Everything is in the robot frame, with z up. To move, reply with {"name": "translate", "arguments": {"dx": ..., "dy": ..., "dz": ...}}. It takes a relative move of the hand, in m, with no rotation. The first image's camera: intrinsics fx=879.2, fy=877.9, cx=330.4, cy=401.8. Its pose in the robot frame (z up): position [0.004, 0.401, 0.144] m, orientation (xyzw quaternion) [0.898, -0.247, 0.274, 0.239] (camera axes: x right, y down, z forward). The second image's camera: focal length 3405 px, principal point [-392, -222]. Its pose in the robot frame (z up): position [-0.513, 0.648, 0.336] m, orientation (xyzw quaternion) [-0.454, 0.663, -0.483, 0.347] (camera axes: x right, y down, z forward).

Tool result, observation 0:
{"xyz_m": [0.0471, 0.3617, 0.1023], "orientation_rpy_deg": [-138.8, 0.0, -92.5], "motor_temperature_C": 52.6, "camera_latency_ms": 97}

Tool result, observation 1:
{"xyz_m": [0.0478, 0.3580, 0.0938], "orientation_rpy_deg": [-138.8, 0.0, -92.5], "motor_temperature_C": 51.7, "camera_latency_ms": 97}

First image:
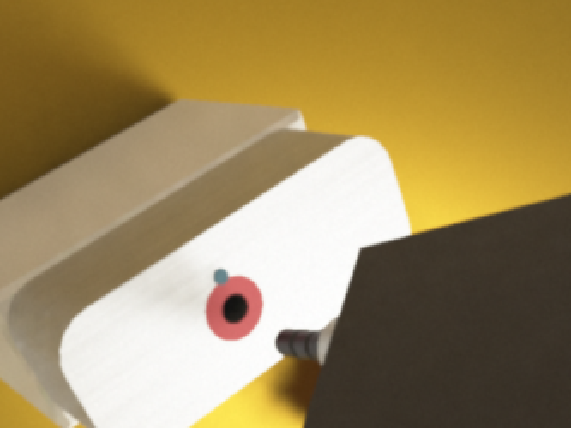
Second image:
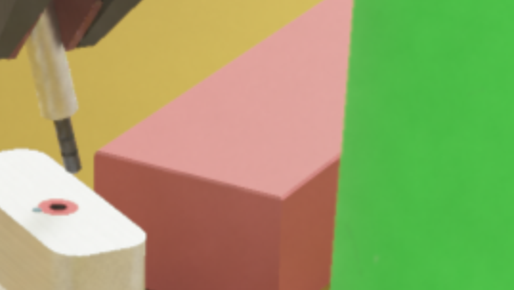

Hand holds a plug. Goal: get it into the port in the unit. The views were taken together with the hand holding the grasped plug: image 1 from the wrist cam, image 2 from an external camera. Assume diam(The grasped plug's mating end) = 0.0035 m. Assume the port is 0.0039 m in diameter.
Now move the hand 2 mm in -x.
{"name": "translate", "arguments": {"dx": -0.0020, "dy": 0.0000, "dz": 0.0000}}
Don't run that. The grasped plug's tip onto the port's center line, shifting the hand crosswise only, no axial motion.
{"name": "translate", "arguments": {"dx": -0.0014, "dy": 0.0041, "dz": 0.0000}}
